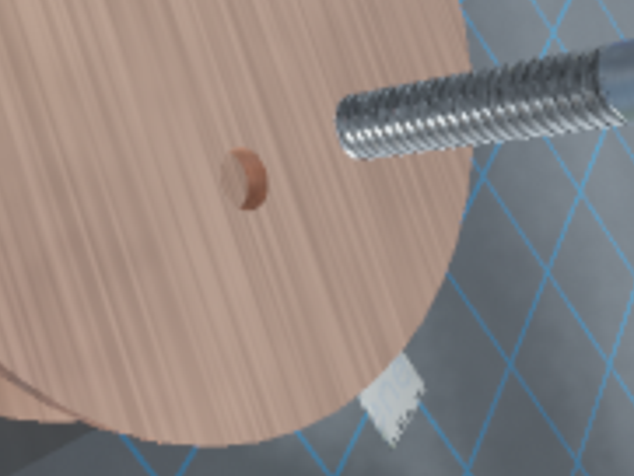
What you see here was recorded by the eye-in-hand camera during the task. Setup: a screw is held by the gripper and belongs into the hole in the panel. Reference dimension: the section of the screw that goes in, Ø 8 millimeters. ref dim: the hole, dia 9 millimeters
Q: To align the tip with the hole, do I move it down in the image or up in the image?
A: down

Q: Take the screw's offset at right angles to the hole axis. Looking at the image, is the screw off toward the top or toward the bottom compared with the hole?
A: It's off toward the top of the image.

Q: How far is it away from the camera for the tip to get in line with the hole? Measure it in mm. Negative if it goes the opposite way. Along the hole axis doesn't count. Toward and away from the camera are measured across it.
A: 7

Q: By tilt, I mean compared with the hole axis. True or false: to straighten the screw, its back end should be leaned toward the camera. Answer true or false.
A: true

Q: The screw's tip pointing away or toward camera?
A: toward

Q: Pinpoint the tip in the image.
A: (354, 127)

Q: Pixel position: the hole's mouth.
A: (244, 178)

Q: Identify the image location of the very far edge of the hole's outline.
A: (267, 174)

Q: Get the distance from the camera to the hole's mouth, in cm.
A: 15.7 cm

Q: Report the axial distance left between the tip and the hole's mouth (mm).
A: 26

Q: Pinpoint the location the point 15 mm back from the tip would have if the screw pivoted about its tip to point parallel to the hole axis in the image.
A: (471, 105)

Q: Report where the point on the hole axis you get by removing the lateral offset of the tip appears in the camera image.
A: (403, 155)

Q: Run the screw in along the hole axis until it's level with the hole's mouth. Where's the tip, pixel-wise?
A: (199, 155)
